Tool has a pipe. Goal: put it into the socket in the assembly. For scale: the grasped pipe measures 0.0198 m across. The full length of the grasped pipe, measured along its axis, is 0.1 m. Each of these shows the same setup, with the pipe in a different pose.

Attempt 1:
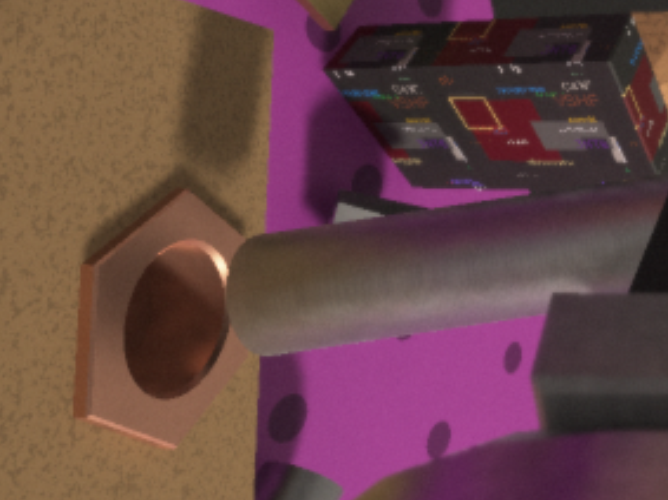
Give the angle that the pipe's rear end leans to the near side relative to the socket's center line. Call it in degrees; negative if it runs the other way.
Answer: 3

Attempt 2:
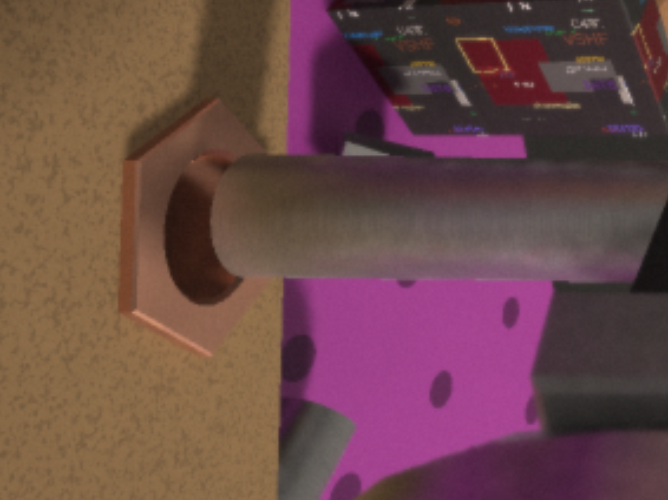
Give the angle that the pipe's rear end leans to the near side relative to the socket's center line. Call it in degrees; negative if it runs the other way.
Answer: 2
